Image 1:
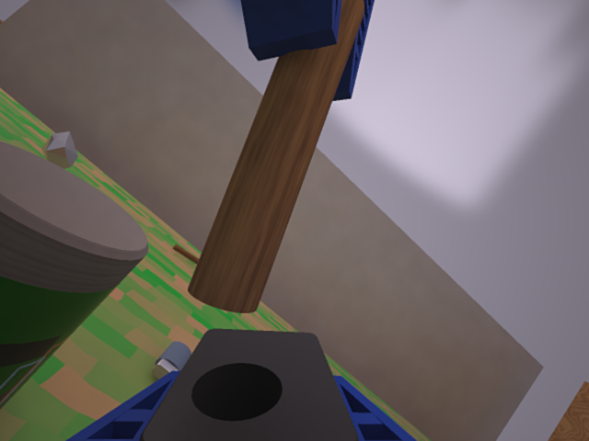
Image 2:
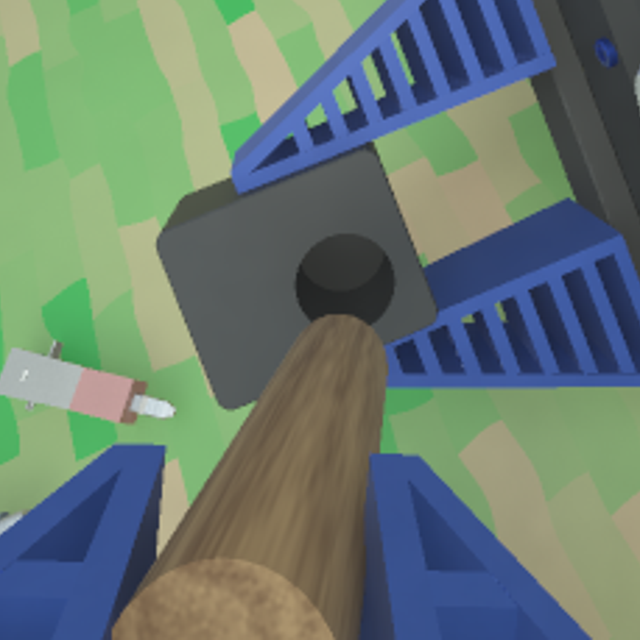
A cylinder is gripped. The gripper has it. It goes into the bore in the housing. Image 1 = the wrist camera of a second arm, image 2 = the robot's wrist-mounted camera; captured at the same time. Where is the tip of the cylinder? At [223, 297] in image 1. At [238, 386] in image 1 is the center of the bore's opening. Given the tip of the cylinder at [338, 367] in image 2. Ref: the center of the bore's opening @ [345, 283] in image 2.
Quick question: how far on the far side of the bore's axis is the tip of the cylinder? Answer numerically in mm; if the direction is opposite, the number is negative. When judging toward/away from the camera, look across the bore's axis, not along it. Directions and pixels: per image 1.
+4
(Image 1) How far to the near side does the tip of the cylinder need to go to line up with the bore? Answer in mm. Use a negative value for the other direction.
+4
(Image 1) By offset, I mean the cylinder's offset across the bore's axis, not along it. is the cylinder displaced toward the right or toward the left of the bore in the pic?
toward the left
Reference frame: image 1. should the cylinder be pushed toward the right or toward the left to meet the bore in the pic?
toward the right
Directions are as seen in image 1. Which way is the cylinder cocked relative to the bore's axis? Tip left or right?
left
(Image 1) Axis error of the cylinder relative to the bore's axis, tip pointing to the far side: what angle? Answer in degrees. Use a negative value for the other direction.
-0.2
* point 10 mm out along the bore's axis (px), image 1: [243, 333]
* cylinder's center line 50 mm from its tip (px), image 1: [305, 81]
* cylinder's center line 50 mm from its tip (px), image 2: [278, 537]
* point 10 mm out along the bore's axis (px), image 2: [348, 310]
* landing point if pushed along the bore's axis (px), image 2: [335, 319]
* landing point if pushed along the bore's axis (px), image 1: [216, 374]
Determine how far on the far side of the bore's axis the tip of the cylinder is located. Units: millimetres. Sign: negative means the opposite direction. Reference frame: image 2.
+6
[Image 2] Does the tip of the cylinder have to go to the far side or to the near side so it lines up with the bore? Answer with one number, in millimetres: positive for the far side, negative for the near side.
-6
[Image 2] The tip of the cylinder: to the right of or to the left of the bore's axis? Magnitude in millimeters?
left, 2 mm
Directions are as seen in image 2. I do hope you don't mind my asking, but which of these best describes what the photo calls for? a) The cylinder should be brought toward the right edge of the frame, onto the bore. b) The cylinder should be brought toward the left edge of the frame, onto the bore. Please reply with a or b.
a
